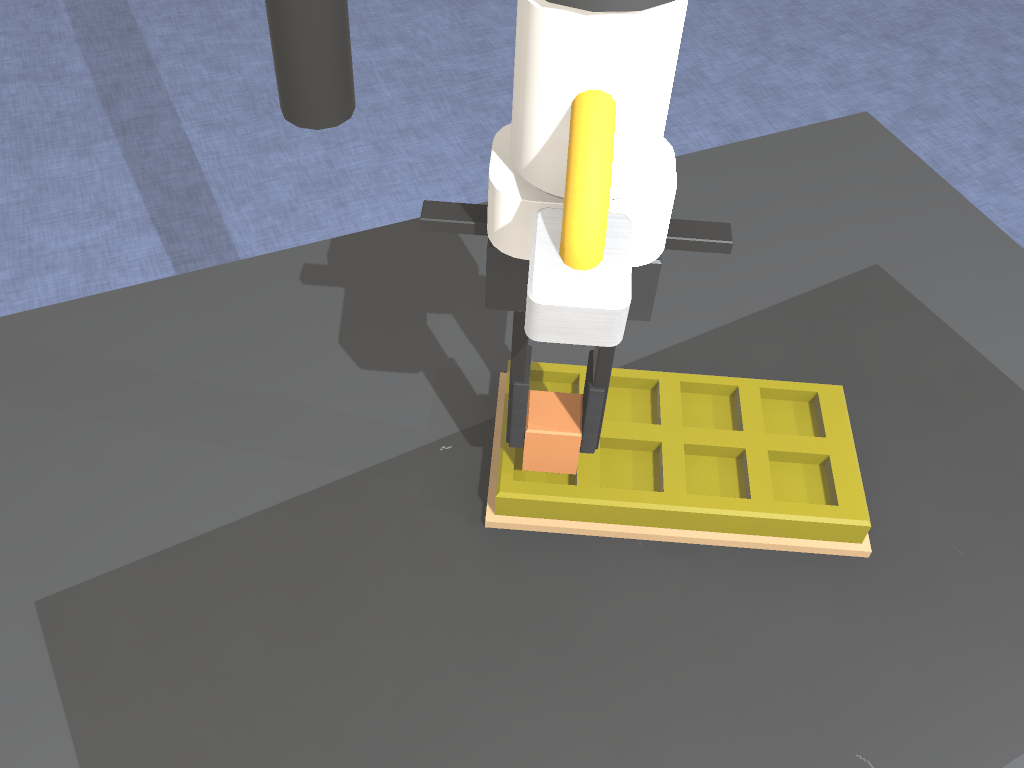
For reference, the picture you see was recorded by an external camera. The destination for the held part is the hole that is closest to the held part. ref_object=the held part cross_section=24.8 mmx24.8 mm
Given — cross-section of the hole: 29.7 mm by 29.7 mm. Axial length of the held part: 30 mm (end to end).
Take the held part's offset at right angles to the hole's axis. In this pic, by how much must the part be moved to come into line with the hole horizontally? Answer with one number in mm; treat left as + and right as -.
+2 mm
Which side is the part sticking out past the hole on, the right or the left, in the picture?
right
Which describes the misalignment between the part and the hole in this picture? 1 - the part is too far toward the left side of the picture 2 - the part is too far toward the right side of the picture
2
